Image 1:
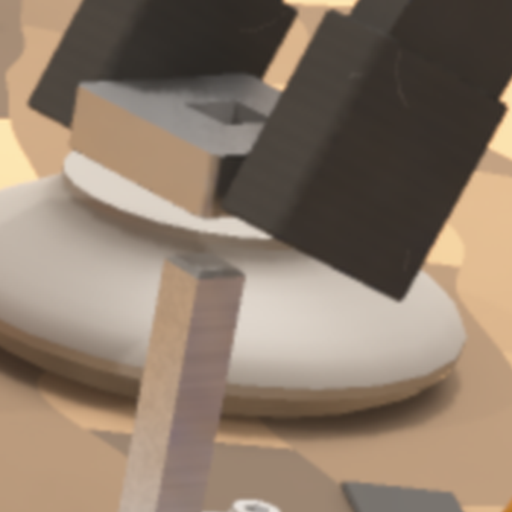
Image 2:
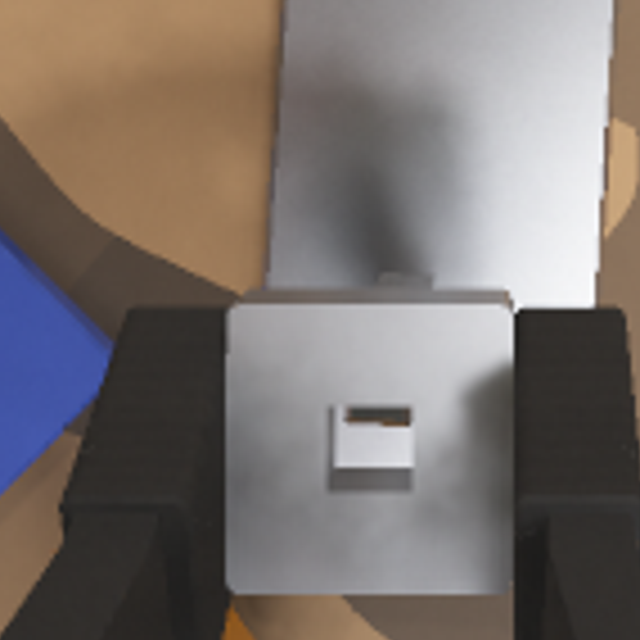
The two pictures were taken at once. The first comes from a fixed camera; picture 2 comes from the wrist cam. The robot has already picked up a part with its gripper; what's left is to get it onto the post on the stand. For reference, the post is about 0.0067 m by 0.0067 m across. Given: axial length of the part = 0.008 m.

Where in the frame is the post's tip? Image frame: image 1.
(206,261)

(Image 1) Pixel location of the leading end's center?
(219,176)

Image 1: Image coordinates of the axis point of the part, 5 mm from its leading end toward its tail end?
(227,134)

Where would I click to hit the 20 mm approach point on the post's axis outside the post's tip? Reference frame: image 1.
(236,95)

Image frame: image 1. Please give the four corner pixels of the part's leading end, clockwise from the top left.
(63,146), (235,134), (377,206), (202,221)

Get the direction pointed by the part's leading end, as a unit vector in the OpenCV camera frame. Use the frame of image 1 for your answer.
[-0.12, 0.94, 0.32]

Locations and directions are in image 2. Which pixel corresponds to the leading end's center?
(376,424)

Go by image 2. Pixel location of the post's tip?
(378,393)

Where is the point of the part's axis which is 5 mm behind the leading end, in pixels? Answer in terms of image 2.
(372,440)

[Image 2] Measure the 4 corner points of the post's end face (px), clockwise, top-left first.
(354,364), (406,368), (403,421), (350,418)

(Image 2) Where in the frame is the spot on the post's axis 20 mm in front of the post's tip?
(360,455)

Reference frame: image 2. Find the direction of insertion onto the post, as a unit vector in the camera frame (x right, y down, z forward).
[0.00, 0.01, 1.00]

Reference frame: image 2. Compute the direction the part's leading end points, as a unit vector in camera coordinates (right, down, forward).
[0.00, 0.01, 1.00]

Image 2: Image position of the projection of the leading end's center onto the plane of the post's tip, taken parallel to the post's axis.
(384,395)

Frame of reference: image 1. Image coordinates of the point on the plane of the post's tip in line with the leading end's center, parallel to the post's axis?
(204,259)

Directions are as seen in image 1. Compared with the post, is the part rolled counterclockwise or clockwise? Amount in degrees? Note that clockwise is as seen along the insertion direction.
4° counterclockwise

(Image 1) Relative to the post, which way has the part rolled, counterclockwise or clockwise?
Counterclockwise

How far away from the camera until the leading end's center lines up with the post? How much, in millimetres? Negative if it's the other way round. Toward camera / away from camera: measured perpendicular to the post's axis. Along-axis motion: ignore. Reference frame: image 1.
-0.6

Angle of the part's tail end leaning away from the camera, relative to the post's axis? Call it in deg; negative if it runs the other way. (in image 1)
0
